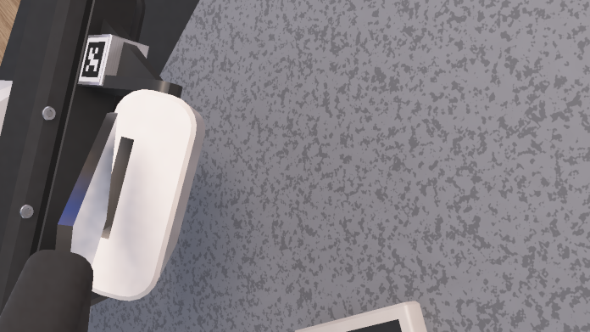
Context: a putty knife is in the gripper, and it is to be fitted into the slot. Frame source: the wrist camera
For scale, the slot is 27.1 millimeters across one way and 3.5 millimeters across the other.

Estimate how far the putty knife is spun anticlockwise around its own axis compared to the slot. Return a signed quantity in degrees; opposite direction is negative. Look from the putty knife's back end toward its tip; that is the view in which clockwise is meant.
6

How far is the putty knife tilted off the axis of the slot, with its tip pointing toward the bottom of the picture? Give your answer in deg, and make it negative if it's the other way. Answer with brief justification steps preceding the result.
Tip at [110, 155]
50 mm back along its center line: [77, 248]
If it were straight, that would be at [67, 162]
The difference has a component of 87.5 px toward the bottom of the picture
At about 5.63 px/mm, that's 87.5 / 5.63 = 15.5 mm
Its back end leans asin(15.5 / 50) = 18° that way, so its tip points toward the top of the picture
Final answer: -18

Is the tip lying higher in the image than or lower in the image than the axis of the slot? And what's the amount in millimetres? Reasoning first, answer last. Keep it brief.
Tip at [110, 155], slot at [114, 187]
Gap along the axis ≈ 18.6 mm
Pushed straight in, it lands at [121, 154]
Its miss has a component of 33.5 px toward the top of the picture
Scale that way ≈ 3.8 px/mm
Offset = 33.5 / 3.8 = 8.8 mm
Final answer: Higher, 8.8 mm

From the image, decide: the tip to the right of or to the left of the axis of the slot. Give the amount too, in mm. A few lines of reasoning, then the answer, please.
Tip at [110, 155], slot at [114, 187]
Gap along the axis ≈ 18.6 mm
Pushed straight in, it lands at [121, 154]
Its miss has a component of 6.7 px to the right
Scale that way ≈ 3.79 px/mm
Offset = 6.7 / 3.79 = 1.8 mm
Final answer: Right, 1.8 mm

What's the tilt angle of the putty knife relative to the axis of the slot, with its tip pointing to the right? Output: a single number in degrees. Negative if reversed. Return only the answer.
-1

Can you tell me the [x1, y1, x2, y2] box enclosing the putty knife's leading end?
[103, 112, 117, 198]

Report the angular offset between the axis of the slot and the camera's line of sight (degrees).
9°

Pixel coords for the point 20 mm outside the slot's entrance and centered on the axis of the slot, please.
[102, 193]

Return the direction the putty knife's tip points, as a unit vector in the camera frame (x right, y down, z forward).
[0.00, -0.32, 0.95]

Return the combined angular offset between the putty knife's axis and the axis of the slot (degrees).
18°
